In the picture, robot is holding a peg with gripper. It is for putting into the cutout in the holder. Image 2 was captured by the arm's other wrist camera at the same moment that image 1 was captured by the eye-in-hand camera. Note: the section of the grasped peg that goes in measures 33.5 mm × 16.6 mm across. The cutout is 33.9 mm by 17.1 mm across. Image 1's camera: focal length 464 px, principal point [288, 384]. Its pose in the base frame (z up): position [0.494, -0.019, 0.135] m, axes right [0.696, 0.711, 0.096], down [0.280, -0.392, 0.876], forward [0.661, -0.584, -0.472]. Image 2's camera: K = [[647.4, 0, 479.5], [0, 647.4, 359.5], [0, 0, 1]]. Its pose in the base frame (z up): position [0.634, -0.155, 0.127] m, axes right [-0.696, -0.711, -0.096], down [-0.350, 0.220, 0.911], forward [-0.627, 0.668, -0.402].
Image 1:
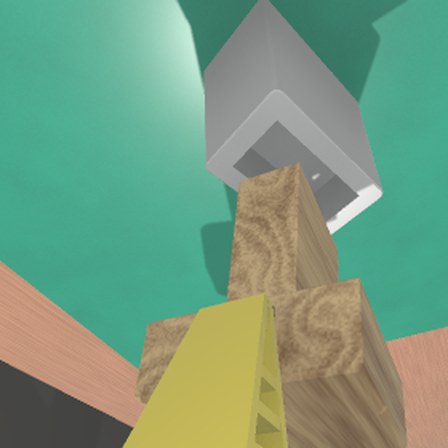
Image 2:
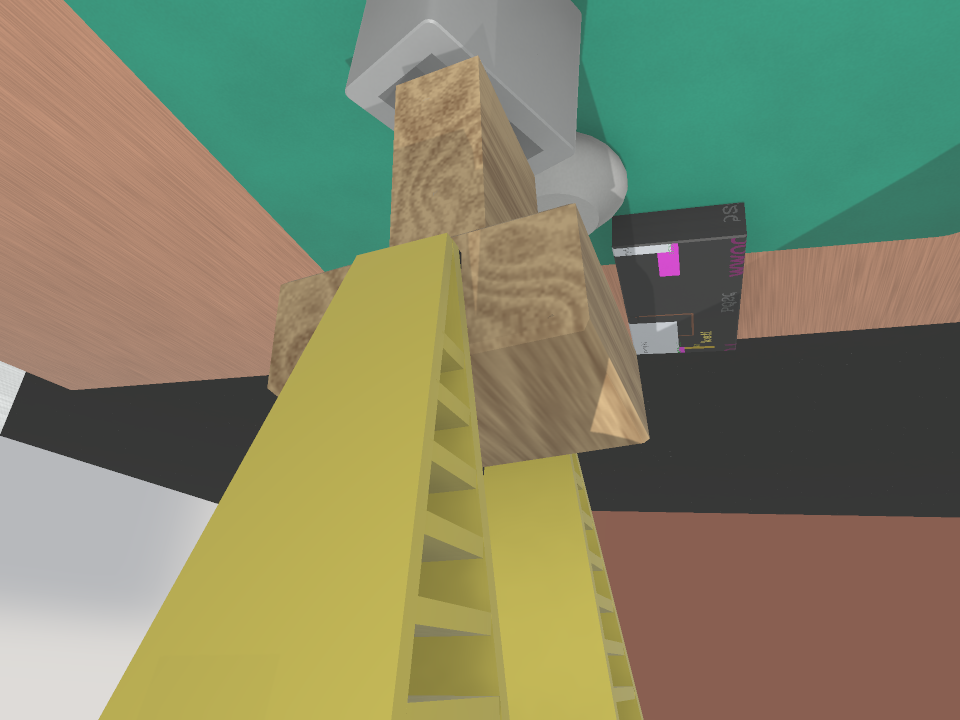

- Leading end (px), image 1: [292, 218]
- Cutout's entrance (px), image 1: [298, 181]
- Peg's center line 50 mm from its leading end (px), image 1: [287, 377]
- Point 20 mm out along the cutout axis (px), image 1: [307, 233]
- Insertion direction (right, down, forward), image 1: [-0.10, -0.88, 0.47]
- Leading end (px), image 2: [471, 134]
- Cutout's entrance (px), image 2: [463, 124]
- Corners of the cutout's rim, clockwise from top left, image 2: [377, 96], [431, 53], [543, 150], [489, 181]
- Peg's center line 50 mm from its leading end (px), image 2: [478, 351]
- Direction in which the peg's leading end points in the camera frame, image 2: [-0.03, -0.89, 0.45]
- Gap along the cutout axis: 8 mm
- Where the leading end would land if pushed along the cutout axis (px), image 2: [475, 105]
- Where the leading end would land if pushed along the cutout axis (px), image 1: [289, 199]
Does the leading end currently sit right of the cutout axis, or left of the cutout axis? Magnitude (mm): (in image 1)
Left, 3 mm
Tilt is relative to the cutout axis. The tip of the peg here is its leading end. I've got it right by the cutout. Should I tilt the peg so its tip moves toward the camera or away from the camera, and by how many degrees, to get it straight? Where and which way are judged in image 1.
Tip away from the camera, 2°
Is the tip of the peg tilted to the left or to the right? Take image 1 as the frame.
The tip is tilted to the right.
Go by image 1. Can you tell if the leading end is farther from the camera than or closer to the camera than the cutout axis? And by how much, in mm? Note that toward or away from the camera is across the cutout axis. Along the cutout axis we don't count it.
Farther, 5 mm
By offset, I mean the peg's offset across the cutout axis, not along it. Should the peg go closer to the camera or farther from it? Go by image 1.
Closer
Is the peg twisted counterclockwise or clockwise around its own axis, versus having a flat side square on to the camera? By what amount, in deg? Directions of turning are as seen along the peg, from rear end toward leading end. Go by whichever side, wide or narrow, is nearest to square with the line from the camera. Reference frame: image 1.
Counterclockwise, 23 deg
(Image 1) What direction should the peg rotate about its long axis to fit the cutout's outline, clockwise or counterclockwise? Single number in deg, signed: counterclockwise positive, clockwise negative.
22
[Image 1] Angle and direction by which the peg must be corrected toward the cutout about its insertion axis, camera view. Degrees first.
22° counterclockwise
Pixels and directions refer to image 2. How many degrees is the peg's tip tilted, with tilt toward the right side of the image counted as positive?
-7°
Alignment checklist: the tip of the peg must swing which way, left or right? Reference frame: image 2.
right
